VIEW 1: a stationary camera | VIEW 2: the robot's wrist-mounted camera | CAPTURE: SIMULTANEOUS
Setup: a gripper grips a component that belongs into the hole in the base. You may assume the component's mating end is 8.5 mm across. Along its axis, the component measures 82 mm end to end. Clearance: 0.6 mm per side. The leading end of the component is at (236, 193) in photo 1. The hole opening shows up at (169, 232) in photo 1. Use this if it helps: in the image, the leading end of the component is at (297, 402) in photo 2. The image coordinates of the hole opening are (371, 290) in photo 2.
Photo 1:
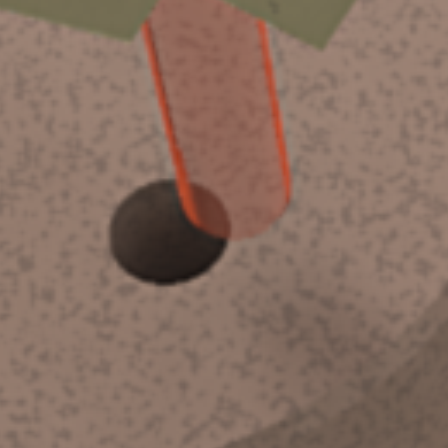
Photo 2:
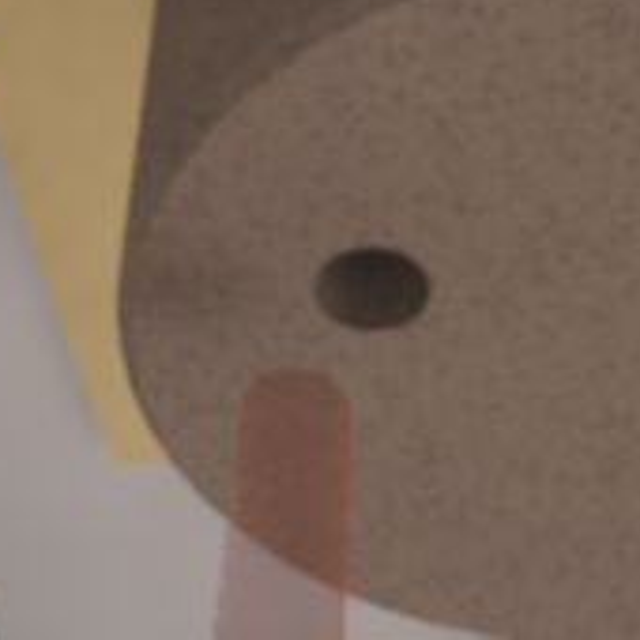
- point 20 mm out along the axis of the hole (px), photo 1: (130, 92)
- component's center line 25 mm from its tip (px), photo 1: (204, 30)
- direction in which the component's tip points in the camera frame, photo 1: [0.01, 0.32, 0.95]
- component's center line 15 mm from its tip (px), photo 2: (282, 590)
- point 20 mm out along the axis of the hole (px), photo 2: (388, 523)
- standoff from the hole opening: 8.6 mm
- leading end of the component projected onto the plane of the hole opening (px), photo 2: (296, 312)
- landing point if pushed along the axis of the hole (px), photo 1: (250, 251)
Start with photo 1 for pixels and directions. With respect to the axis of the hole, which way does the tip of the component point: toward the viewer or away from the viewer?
away
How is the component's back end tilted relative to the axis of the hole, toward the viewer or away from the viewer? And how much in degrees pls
toward, 4.9°
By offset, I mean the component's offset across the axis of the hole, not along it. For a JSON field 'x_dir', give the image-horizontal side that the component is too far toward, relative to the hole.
right
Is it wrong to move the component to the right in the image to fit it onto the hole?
Yes
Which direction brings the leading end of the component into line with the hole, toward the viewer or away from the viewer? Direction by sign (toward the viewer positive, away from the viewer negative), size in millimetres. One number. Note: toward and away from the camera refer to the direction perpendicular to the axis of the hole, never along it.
-3.4
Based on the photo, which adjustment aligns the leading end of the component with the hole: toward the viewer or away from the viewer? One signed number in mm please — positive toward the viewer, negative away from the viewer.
-3.4
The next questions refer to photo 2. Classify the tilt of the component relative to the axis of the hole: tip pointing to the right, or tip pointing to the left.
right
